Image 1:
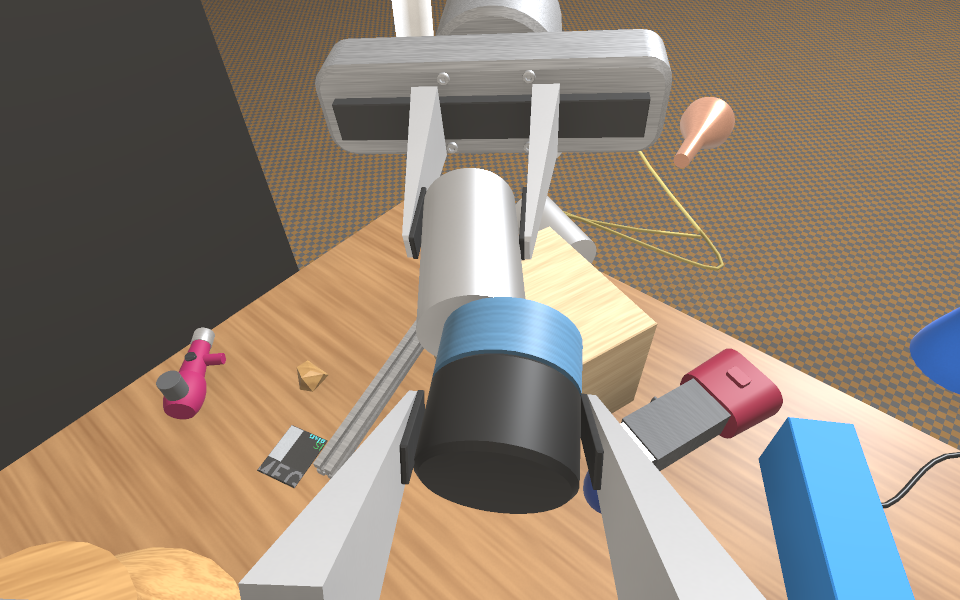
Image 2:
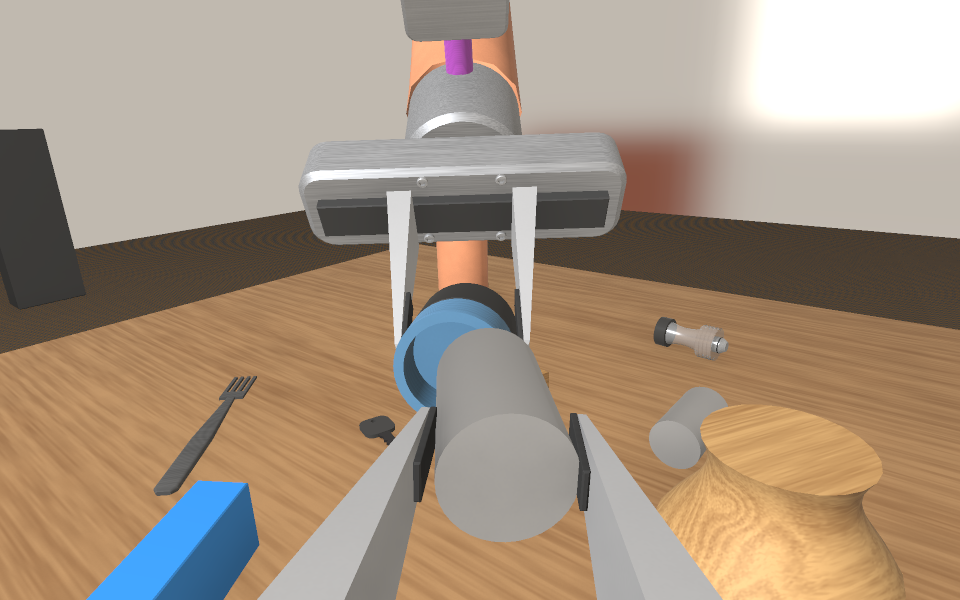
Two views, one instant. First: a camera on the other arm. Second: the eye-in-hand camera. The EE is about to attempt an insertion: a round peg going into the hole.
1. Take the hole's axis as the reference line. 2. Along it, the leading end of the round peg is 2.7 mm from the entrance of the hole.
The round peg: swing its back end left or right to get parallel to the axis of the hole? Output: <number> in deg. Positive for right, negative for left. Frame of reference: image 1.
9
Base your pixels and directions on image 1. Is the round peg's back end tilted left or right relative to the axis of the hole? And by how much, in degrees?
9° left
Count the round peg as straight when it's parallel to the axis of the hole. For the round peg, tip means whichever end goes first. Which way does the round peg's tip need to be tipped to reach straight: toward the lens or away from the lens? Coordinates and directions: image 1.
Away from the lens, by 2°.
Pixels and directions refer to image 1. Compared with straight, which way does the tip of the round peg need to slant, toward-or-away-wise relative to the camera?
Away from the camera
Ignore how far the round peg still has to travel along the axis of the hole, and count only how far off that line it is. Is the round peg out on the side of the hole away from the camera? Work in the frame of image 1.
Yes
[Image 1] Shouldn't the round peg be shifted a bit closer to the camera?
Yes
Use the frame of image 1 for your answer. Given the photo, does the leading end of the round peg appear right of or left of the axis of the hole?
left
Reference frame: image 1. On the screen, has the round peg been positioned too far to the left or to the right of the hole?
It has been positioned too far to the left.
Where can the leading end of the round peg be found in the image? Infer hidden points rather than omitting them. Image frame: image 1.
(472, 332)
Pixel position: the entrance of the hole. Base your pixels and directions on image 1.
(511, 342)
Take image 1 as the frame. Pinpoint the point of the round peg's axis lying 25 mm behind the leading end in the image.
(471, 269)
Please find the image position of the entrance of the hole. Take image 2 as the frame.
(452, 370)
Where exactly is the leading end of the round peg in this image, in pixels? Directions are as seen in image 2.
(487, 376)
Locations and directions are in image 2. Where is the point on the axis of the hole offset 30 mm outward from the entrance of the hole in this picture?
(436, 412)
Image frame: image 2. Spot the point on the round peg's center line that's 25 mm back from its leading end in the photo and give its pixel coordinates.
(495, 413)
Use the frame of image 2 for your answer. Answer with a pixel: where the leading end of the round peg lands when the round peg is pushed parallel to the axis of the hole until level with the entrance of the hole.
(488, 372)
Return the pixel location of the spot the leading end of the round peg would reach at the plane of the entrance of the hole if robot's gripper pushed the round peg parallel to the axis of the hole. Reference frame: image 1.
(471, 340)
